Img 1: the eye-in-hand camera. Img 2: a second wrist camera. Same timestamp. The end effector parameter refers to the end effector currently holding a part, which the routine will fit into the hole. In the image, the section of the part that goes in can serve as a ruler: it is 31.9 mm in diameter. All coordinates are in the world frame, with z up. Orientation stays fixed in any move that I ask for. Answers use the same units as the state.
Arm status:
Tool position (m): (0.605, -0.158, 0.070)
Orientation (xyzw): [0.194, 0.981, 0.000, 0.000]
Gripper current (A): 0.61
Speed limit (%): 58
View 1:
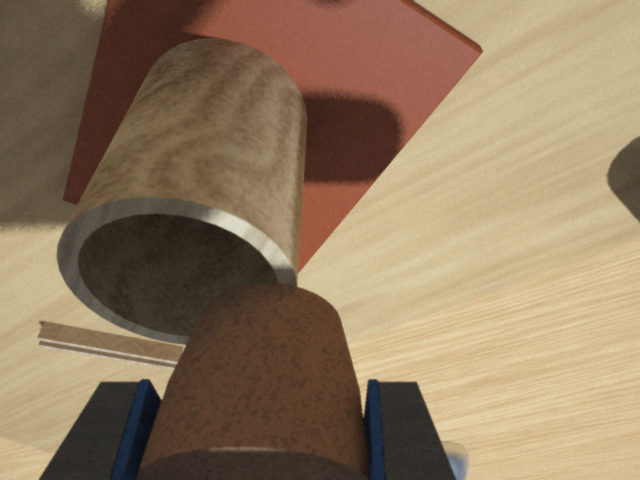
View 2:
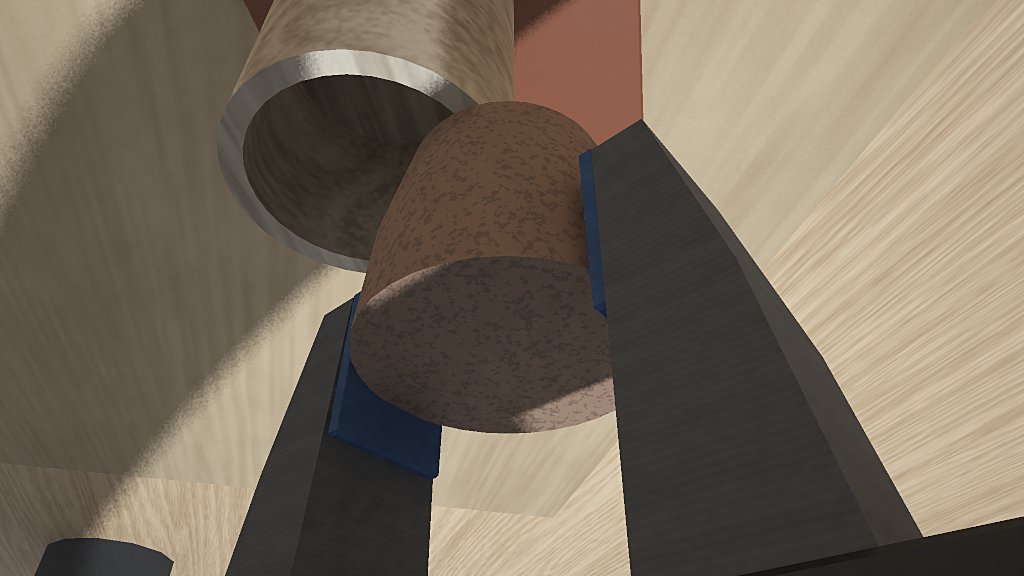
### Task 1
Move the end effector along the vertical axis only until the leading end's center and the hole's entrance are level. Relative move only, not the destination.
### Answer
(0.000, 0.000, 0.000)
